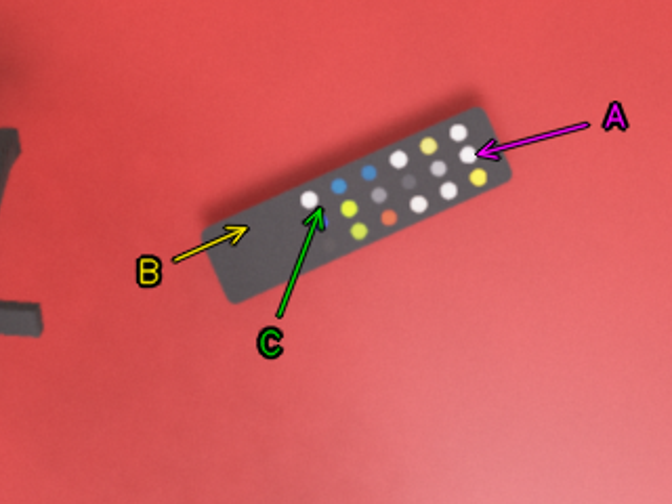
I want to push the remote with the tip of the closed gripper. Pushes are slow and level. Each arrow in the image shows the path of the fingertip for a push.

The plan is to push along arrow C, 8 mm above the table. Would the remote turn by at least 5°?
Yes
